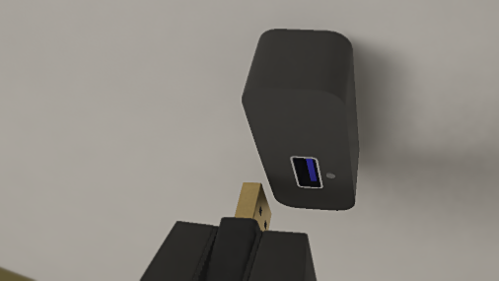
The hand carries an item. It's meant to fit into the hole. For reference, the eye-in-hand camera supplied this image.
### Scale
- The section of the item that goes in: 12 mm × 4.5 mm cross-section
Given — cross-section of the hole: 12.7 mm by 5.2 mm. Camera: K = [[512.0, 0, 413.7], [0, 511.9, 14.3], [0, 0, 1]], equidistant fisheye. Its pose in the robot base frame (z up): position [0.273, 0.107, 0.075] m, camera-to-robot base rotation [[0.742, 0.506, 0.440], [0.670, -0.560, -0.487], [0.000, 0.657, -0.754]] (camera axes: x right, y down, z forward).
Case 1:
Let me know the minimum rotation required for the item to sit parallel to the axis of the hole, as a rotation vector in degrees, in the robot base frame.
[9, 5, 0]

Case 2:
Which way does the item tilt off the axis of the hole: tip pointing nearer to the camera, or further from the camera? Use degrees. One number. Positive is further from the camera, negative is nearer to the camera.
10

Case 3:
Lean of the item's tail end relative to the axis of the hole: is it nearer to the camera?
yes

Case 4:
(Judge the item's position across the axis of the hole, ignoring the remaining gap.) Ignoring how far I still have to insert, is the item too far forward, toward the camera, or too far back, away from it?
It's too far back.

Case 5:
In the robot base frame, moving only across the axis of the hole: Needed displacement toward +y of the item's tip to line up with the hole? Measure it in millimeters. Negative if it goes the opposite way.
12.5

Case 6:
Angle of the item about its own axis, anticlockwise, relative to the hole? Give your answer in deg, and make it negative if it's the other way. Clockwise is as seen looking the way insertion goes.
2

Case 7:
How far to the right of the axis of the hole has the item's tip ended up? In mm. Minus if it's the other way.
-10.1
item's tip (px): (257, 198)
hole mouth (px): (307, 173)
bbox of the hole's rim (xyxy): [291, 157, 321, 187]
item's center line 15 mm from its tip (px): (246, 251)
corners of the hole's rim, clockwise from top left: (291, 157), (315, 158), (321, 187), (299, 186)
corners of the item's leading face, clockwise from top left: (242, 181), (261, 182), (272, 213), (254, 213)
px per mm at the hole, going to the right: 4.5
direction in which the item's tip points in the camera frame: [-0.04, -0.52, 0.85]
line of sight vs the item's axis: 54°

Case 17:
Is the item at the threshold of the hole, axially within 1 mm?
no
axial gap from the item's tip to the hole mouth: 4.2 mm
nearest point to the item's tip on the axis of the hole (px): (304, 189)
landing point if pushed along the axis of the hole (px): (260, 182)
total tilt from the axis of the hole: 10°
